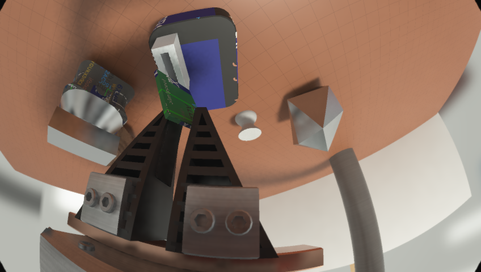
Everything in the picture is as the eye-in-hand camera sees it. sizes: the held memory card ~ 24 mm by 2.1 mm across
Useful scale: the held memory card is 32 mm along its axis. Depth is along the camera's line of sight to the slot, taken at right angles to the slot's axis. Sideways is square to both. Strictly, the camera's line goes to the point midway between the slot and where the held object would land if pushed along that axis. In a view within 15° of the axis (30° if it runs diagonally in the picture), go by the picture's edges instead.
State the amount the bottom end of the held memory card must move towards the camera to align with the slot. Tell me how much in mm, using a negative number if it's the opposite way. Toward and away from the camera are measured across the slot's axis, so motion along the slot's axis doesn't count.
2.1

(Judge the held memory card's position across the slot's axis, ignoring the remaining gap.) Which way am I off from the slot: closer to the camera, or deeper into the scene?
Deeper into the scene.

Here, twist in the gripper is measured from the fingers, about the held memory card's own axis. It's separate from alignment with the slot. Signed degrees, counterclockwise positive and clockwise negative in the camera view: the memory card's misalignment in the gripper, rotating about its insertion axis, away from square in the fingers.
29°

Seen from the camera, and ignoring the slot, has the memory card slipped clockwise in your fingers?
No

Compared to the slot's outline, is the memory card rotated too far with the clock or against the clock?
against

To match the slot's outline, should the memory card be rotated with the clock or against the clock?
with

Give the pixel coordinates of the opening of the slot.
[171, 73]

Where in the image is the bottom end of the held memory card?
[172, 81]

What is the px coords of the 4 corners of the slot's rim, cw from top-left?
[160, 54], [167, 52], [181, 90], [174, 91]

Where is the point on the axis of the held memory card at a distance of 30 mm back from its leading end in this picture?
[188, 123]

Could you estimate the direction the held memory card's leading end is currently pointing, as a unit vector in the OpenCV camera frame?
[-0.47, -0.76, 0.45]

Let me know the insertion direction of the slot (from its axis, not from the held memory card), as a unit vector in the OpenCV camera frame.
[-0.17, -0.84, 0.51]

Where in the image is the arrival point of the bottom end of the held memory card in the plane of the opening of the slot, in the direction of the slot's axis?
[173, 77]

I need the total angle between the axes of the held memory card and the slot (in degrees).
18°
